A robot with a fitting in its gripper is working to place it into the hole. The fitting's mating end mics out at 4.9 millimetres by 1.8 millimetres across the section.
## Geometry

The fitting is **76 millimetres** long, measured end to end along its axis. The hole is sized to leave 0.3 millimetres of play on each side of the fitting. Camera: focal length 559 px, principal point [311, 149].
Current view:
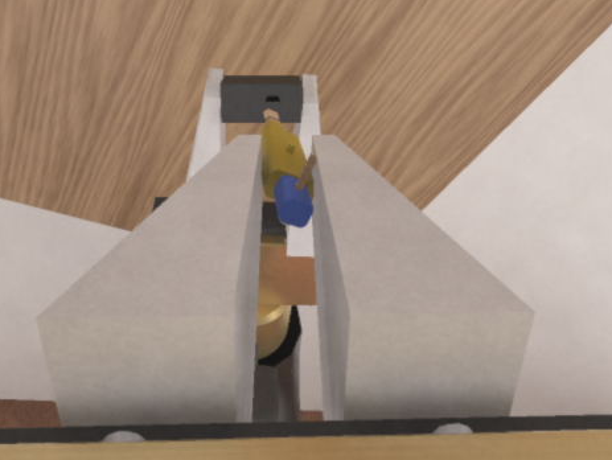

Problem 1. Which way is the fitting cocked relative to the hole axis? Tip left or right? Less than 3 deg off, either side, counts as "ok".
left
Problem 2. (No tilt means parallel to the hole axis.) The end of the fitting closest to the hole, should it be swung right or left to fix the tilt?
It should be swung right.
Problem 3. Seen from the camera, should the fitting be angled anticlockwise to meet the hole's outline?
Yes
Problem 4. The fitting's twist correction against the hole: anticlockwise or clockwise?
The twist correction is anticlockwise.
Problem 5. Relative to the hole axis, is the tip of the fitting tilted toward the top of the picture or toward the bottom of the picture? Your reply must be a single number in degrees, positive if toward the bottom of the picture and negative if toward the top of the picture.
-2
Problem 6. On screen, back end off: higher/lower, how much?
Lower, 2°
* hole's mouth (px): [272, 98]
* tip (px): [271, 113]
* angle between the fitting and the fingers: 8 deg
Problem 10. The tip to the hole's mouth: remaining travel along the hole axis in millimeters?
Can't tell exactly when looking along the axis: roughly 17 to 38 mm. A side view would settle it.
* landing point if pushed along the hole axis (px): [272, 99]
